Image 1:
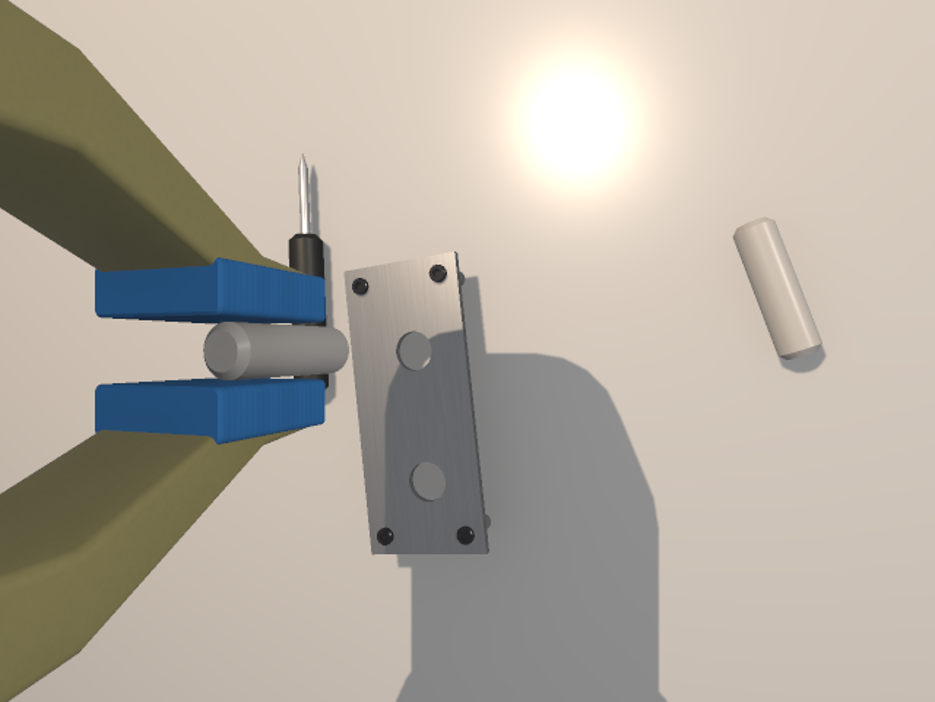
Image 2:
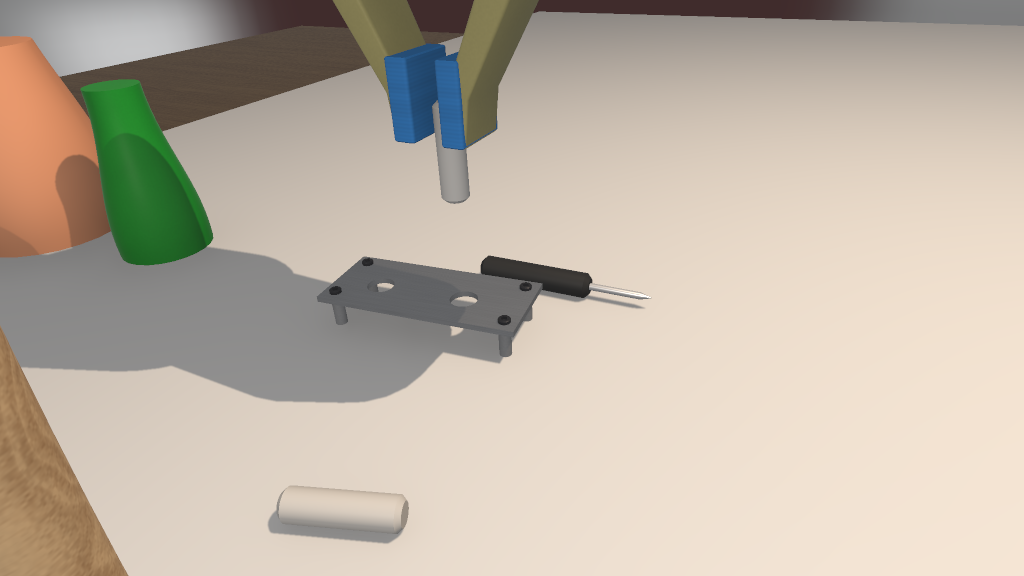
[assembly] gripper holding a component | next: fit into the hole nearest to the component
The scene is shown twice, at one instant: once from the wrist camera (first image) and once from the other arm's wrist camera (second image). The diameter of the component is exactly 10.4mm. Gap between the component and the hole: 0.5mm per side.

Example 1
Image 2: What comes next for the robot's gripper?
It's lined up and straight, so guide it straight in.
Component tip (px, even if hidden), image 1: [332, 350]
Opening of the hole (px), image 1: [413, 350]
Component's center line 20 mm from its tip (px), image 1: [277, 350]
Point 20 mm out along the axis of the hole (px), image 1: [381, 350]
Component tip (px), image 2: [456, 199]
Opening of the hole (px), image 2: [463, 298]
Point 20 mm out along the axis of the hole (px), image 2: [460, 254]
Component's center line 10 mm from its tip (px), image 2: [453, 173]
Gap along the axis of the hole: 42.7 mm
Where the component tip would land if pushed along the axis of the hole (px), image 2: [464, 298]
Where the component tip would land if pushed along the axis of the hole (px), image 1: [412, 350]
